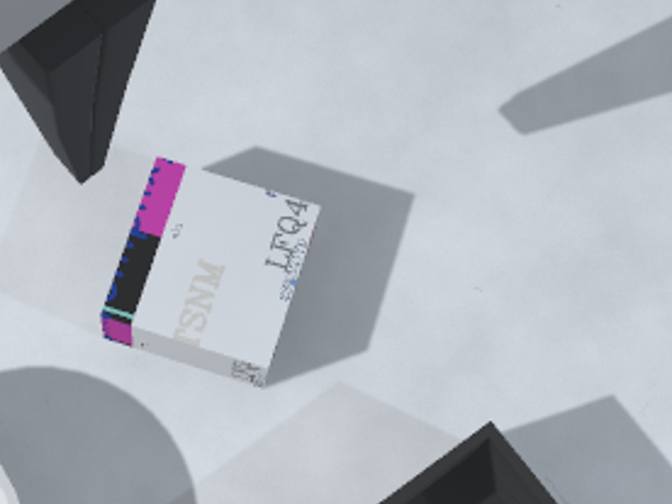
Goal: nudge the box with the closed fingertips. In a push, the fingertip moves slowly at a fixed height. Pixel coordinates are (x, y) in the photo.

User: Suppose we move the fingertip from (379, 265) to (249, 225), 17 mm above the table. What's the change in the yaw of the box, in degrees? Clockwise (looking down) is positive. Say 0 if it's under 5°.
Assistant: -28
